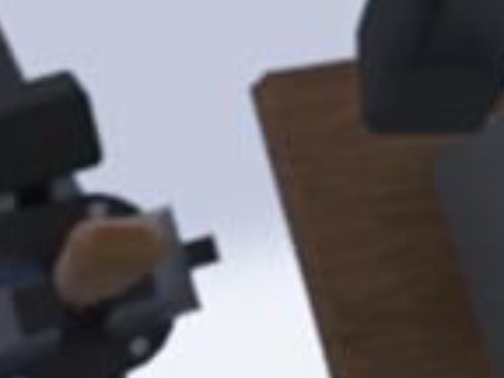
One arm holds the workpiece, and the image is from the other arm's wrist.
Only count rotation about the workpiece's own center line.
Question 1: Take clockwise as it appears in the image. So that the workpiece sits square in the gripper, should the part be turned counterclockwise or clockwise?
Counterclockwise
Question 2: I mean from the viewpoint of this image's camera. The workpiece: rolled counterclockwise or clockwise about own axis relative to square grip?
Clockwise
